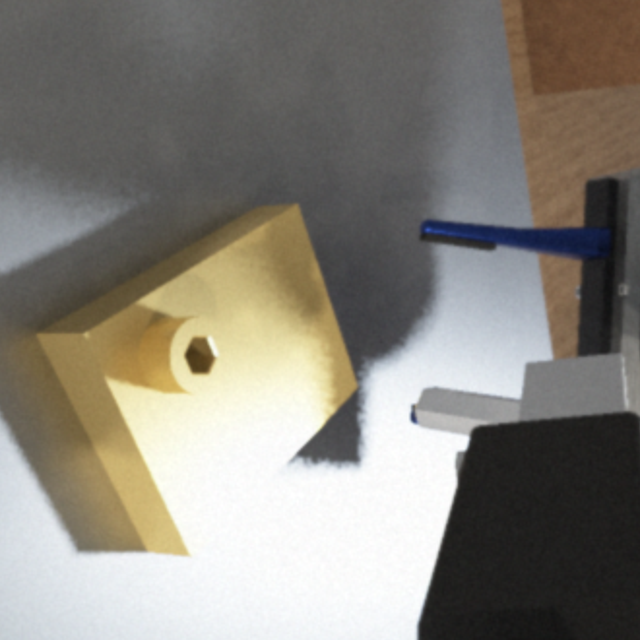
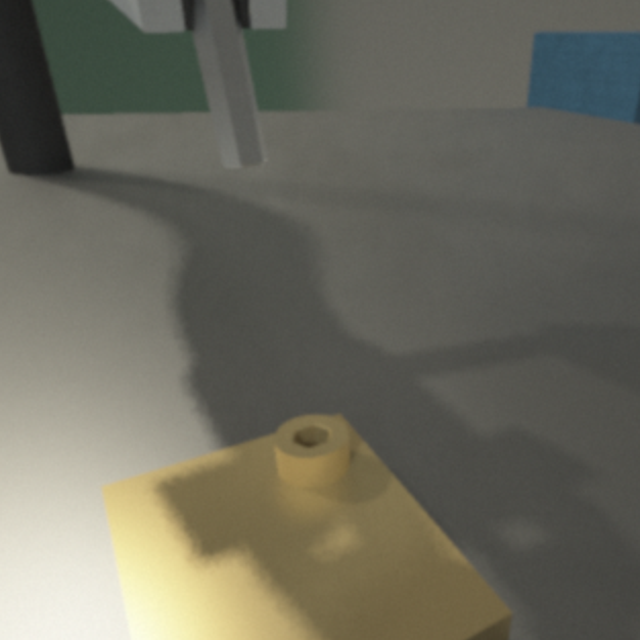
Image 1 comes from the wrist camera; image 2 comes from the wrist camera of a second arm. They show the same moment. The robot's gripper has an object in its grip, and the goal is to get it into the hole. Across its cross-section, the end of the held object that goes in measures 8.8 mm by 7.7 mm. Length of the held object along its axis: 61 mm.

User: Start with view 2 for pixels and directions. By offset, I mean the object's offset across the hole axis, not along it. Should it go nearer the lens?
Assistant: Yes
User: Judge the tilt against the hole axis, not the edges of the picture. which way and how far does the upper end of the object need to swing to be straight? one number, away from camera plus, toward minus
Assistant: -4°
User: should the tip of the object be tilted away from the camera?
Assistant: yes
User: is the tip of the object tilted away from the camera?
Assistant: no
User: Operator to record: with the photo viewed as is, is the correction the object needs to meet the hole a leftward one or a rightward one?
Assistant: Rightward
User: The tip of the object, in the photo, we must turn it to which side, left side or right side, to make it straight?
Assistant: left
